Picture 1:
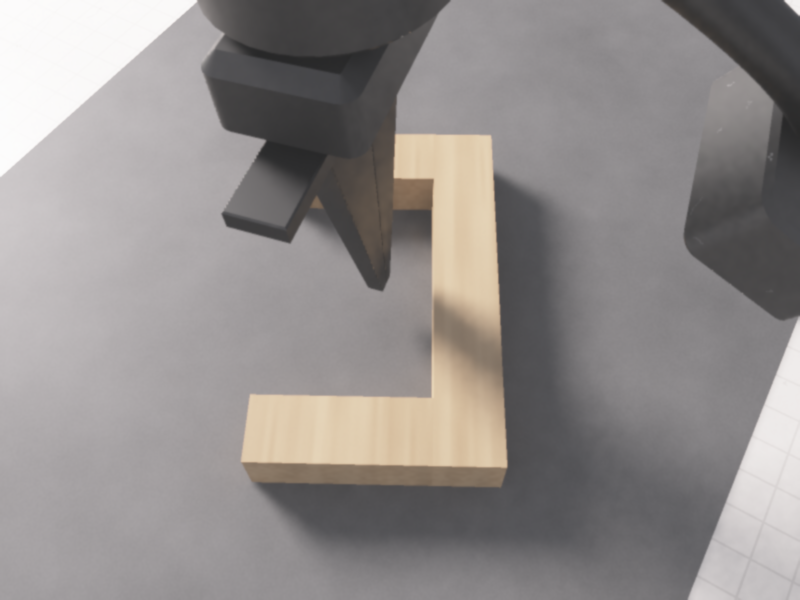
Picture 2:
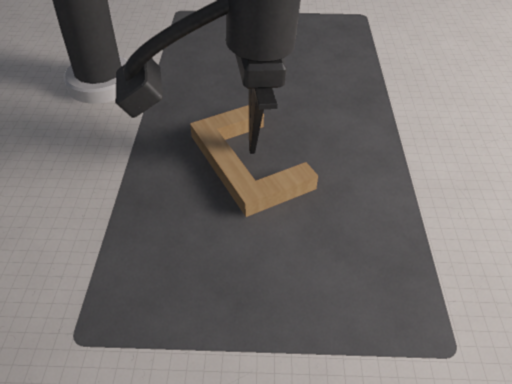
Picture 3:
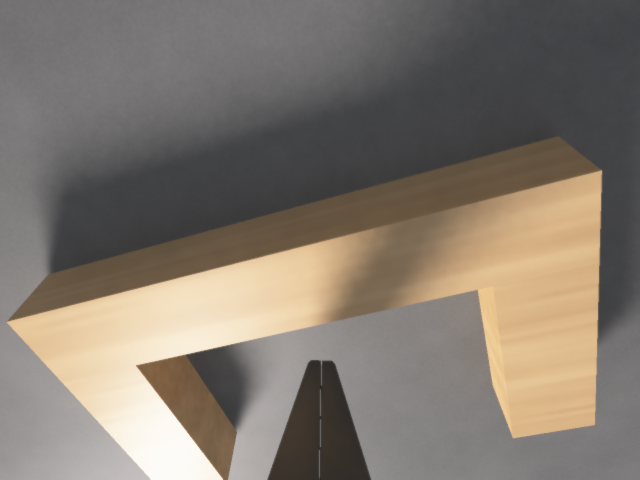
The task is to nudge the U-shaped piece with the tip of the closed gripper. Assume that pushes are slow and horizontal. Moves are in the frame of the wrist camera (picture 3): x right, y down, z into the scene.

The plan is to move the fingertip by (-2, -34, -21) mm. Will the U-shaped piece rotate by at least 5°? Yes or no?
No
